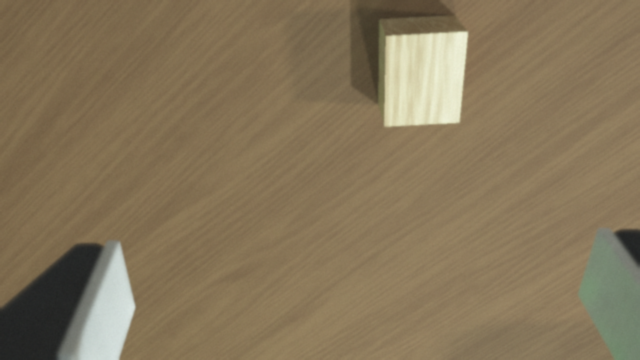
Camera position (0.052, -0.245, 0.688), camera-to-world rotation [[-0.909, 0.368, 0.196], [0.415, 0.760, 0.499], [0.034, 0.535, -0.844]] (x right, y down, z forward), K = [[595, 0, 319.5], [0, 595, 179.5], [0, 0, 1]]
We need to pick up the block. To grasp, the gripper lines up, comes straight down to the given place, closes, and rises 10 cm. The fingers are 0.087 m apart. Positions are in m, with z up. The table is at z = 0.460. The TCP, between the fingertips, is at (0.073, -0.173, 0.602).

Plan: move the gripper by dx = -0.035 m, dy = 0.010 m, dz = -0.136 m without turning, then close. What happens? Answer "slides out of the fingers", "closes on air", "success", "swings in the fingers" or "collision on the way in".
success

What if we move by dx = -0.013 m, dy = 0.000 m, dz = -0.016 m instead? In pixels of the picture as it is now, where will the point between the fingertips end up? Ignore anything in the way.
(409, 195)

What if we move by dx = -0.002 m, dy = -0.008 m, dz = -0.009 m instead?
(348, 208)

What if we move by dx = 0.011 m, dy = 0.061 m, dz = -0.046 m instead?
(390, 318)

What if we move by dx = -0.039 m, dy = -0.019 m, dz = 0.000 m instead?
(537, 103)

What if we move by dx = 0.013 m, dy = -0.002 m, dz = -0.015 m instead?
(294, 236)

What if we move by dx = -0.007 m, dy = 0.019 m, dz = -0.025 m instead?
(406, 243)
